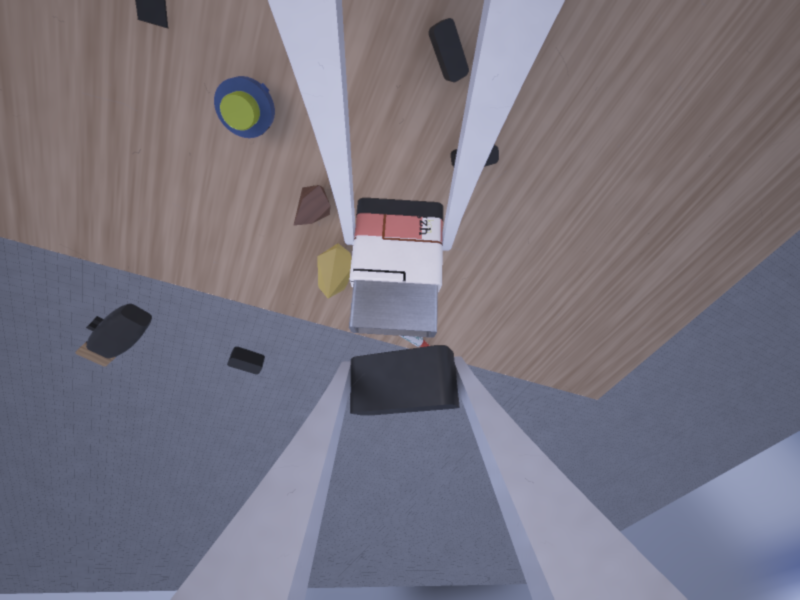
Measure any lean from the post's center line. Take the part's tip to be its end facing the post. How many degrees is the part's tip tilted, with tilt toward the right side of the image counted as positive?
-5°

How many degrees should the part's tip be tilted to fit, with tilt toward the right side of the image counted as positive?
5°

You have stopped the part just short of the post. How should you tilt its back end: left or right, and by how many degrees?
Left, 5°

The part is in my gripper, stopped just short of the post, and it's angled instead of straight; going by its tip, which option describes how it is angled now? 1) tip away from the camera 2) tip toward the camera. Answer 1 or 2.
1

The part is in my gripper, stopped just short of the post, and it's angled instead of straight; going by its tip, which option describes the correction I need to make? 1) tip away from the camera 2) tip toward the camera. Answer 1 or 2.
2

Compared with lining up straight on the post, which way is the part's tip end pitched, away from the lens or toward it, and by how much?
Away from the lens, 5°

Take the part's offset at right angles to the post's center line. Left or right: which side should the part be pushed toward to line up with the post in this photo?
left

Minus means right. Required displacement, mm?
3.8 mm
